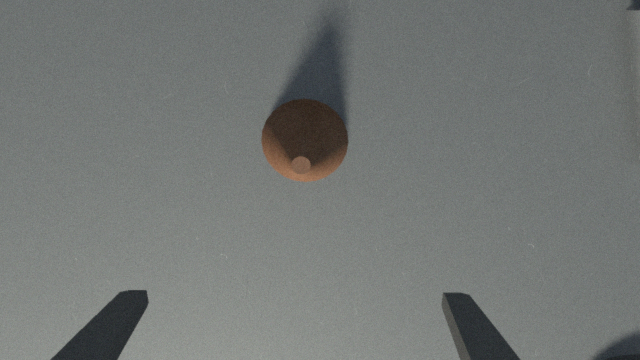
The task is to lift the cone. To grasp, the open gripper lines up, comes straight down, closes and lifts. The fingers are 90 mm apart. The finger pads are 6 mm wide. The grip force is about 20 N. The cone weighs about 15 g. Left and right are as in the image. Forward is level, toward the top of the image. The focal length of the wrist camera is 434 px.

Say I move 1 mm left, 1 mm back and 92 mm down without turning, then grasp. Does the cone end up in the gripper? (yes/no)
no
